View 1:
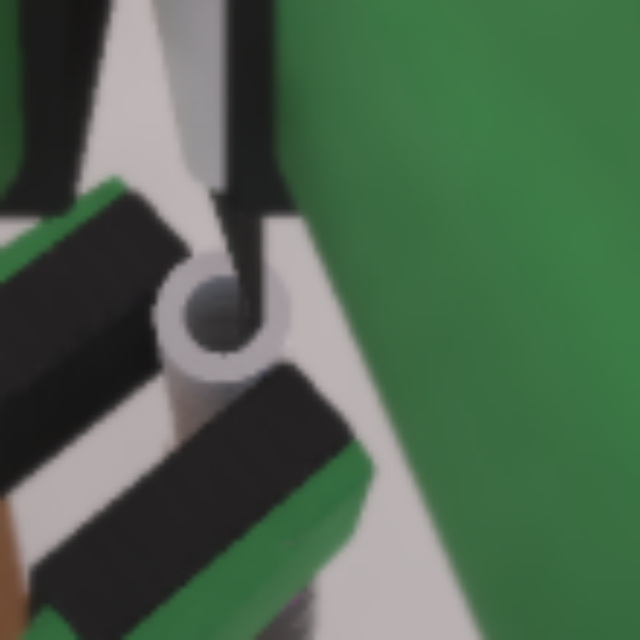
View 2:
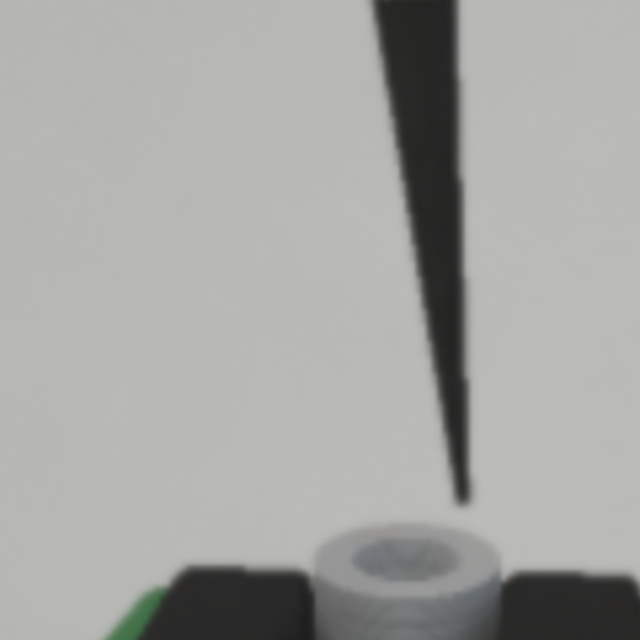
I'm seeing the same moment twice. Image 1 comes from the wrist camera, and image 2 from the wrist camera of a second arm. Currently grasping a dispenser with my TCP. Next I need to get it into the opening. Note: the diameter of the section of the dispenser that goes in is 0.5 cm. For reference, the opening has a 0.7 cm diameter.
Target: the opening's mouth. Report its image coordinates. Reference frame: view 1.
(223, 314)
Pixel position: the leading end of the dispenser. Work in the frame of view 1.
(258, 323)
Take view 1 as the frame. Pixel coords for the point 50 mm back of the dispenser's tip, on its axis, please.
(210, 25)
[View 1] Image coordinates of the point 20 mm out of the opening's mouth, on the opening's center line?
(216, 233)
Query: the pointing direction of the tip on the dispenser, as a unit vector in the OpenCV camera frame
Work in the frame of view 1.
[0.03, 0.57, 0.82]
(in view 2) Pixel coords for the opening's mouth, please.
(406, 559)
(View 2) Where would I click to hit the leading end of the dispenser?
(463, 503)
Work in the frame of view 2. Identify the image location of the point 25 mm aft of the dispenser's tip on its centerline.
(424, 99)
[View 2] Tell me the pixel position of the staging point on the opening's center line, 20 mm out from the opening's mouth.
(405, 248)
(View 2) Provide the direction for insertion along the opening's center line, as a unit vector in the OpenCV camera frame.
[-0.01, 0.88, 0.48]
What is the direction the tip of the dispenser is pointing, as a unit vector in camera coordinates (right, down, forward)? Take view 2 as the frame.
[0.09, 0.89, 0.45]
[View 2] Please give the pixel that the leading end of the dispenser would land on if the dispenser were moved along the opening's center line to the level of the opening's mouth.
(462, 553)
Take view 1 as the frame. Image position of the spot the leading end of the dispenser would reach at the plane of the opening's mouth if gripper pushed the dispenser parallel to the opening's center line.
(258, 336)
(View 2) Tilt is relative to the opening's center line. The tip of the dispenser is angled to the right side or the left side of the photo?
It is angled to the right side.
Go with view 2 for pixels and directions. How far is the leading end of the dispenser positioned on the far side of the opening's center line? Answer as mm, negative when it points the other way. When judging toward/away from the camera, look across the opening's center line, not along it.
0.9
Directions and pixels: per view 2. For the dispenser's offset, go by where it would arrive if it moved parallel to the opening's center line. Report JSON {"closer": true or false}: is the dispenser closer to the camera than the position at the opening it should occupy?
{"closer": false}
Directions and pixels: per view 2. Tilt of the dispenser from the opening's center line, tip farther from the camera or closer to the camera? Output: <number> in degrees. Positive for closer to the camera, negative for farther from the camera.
2
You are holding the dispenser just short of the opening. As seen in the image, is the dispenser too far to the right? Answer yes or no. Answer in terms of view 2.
Yes
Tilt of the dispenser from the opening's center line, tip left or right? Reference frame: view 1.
Right
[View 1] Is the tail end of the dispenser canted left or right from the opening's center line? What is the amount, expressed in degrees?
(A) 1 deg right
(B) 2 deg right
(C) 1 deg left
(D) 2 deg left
D
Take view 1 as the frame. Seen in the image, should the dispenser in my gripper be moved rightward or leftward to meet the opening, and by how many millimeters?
Leftward, 3.0 mm
